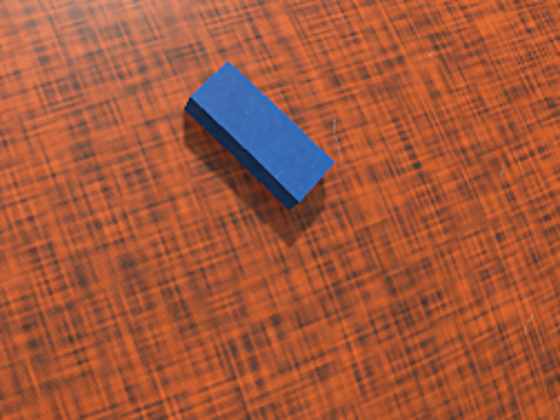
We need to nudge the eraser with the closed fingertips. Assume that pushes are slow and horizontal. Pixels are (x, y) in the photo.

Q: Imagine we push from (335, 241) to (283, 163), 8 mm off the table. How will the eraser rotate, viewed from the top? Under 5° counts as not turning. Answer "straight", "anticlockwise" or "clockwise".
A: straight
